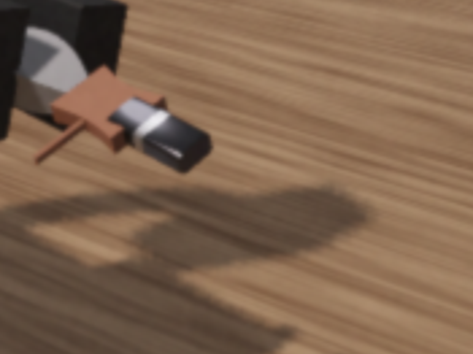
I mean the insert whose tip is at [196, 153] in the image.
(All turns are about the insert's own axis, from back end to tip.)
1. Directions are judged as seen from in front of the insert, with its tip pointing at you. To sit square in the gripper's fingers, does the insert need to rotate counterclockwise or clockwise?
clockwise
